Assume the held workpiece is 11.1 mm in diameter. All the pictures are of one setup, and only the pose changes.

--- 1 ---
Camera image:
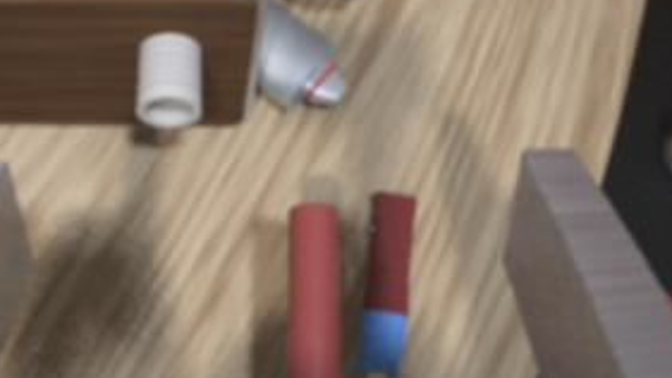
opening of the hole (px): (168, 112)
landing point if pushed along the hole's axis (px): (306, 116)

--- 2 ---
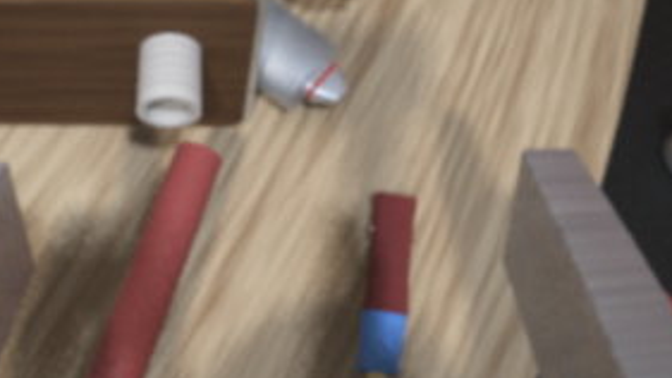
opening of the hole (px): (168, 112)
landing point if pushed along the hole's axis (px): (199, 113)

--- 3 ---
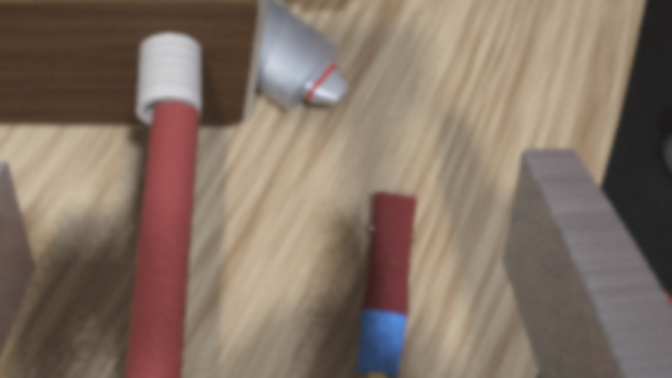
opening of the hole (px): (168, 112)
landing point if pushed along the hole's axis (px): (176, 110)

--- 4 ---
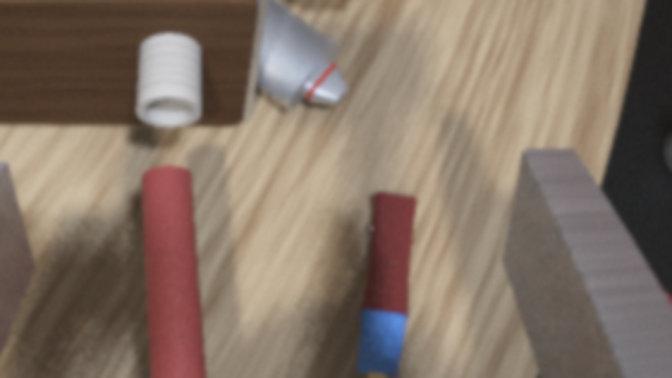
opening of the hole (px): (168, 112)
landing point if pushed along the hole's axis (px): (168, 107)

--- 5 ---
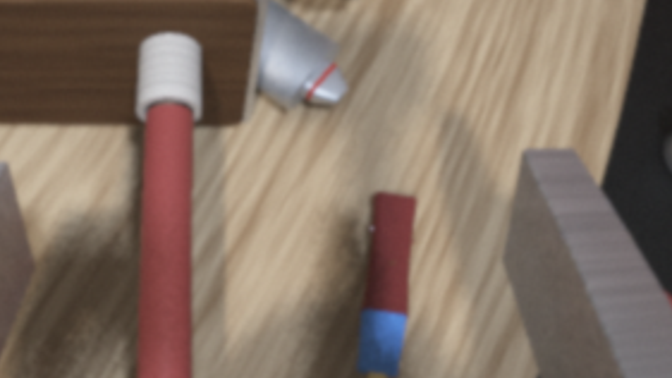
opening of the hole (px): (168, 112)
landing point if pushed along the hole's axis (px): (169, 112)
